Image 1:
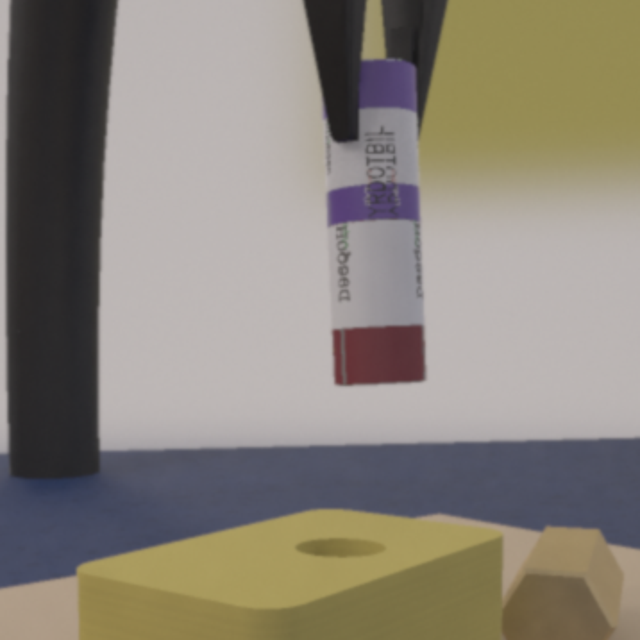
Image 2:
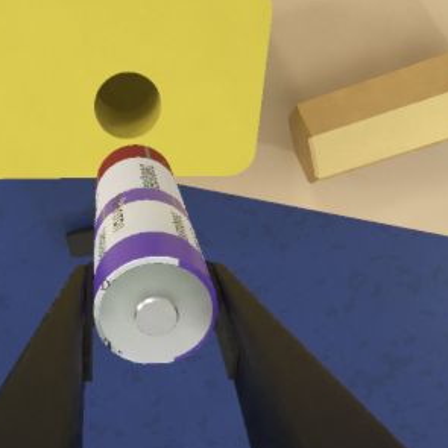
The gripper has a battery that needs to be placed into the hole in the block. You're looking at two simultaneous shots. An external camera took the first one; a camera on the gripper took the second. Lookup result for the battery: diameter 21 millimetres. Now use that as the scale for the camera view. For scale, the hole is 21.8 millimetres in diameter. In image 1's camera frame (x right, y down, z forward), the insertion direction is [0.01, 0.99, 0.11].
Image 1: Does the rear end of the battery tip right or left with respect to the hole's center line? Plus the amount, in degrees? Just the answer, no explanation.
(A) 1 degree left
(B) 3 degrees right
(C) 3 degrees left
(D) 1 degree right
C

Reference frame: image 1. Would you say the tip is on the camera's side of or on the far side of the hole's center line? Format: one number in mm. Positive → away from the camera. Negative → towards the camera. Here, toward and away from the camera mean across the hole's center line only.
-5.4

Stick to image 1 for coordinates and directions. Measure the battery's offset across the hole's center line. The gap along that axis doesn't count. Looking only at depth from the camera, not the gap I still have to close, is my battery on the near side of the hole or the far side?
It's on the near side.

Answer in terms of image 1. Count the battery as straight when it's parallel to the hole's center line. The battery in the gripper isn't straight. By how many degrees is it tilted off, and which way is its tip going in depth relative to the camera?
2°, tip toward the camera
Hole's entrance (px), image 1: (340, 547)
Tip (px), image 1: (380, 383)
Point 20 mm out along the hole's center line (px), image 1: (340, 464)
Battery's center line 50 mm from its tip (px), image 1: (371, 161)
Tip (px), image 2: (134, 181)
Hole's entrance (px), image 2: (127, 106)
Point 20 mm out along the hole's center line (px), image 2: (130, 123)
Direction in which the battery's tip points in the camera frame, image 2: [0.01, -0.44, 0.90]
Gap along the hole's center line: 39.3 mm
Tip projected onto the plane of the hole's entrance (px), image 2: (129, 138)
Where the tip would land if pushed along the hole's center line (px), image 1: (379, 552)

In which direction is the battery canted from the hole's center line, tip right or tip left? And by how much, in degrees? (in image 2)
Left, 1 degree

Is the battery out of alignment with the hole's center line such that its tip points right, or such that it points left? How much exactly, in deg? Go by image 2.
Left, 1 degree
